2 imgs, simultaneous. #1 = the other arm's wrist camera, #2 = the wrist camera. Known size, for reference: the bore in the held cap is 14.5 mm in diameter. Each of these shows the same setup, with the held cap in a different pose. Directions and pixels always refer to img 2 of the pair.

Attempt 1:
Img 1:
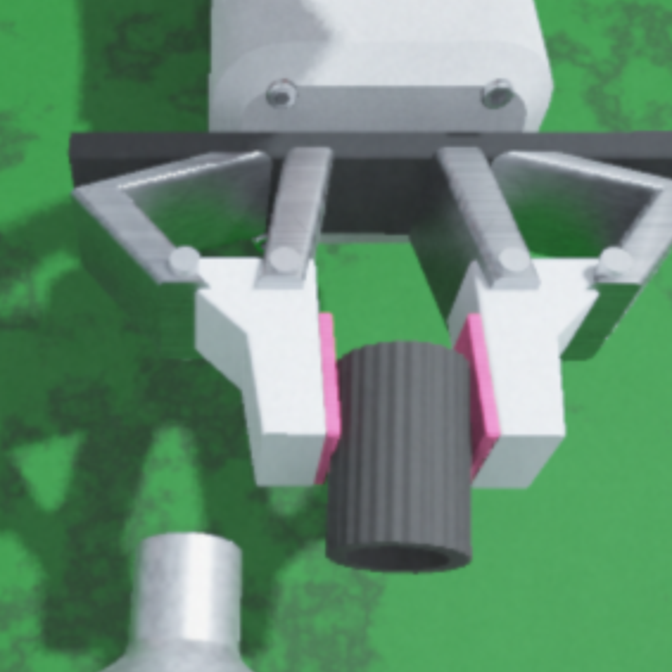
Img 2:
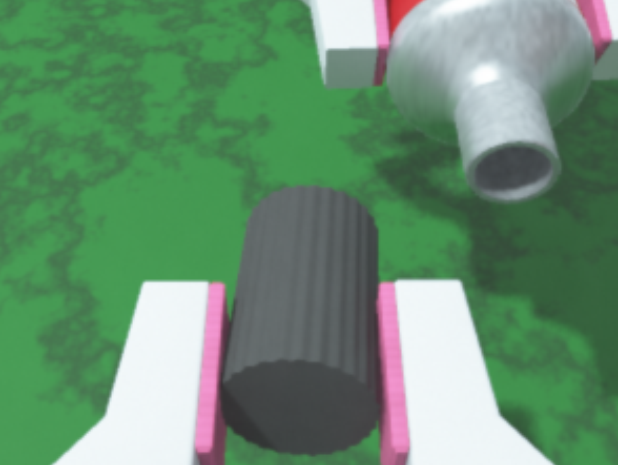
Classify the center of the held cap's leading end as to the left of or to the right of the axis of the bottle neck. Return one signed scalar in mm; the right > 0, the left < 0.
-30.5
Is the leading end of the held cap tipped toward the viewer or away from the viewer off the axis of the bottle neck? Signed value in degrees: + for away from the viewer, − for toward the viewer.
5.4
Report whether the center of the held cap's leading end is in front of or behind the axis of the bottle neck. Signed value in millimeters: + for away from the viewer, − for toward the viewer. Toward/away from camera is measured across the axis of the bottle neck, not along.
6.3
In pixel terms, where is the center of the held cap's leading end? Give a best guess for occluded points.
(312, 233)
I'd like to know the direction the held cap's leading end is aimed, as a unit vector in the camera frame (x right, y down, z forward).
[0.07, -0.56, 0.83]

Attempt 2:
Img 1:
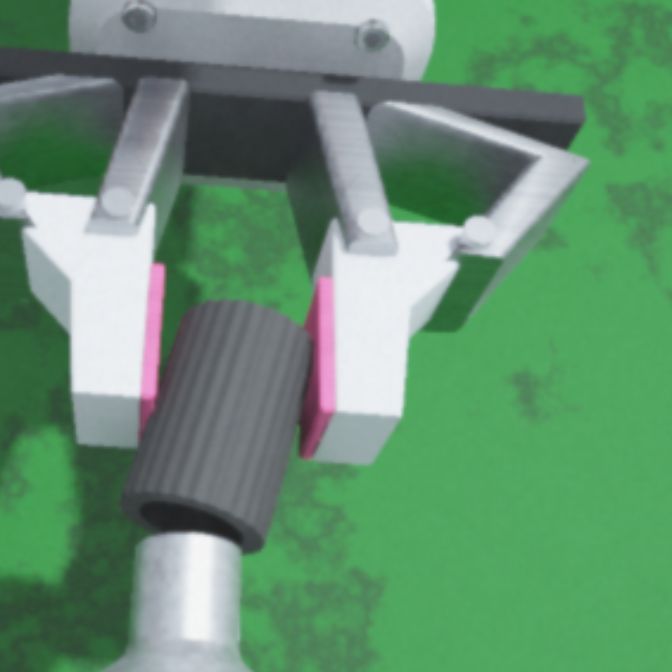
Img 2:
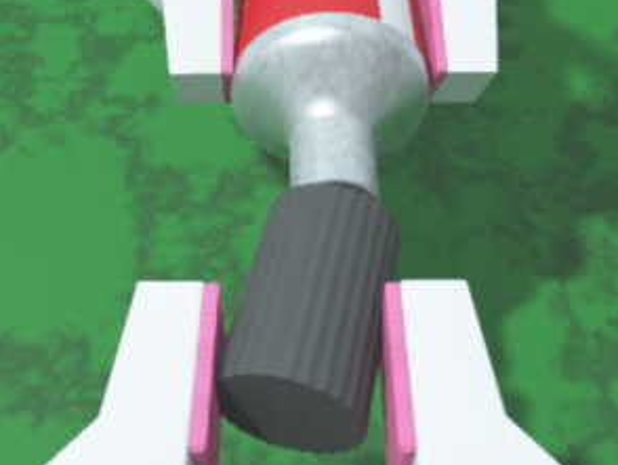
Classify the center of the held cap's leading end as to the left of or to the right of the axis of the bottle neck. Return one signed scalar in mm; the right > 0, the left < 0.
-0.2
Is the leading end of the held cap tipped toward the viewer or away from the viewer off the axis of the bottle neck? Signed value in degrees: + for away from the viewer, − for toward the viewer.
2.0
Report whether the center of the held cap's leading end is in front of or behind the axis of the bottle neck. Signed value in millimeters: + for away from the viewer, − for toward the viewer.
0.0
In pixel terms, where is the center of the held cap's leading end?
(334, 226)
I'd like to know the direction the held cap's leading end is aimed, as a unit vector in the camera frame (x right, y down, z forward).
[0.23, -0.65, 0.72]

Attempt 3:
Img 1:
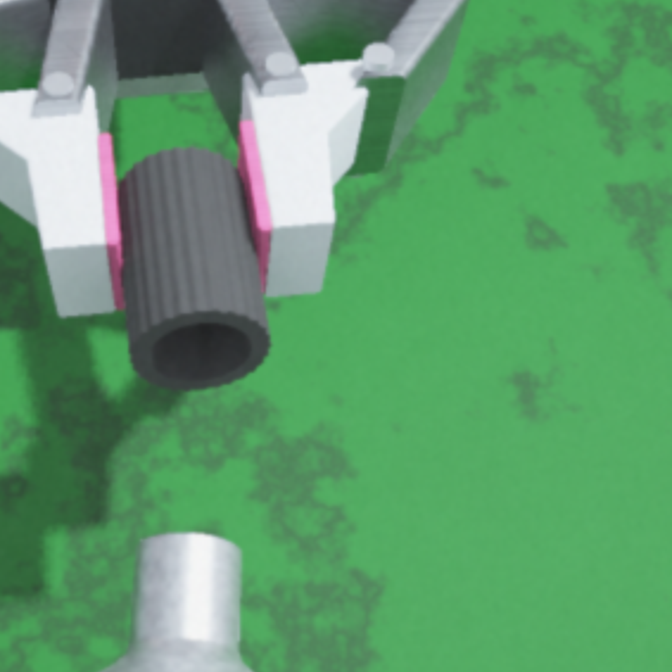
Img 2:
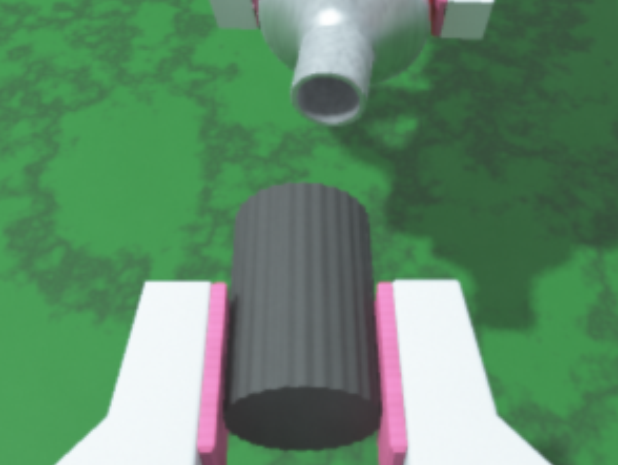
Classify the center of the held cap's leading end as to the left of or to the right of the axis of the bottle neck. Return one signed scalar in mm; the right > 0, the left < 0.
-0.5
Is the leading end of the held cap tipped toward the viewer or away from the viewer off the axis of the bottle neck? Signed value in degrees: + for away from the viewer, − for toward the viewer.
-2.2
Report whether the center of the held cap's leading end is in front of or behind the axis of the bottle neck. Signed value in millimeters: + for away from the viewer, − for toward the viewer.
-1.6
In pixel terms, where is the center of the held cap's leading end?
(302, 222)
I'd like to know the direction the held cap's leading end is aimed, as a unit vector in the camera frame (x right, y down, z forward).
[0.00, -0.69, 0.72]
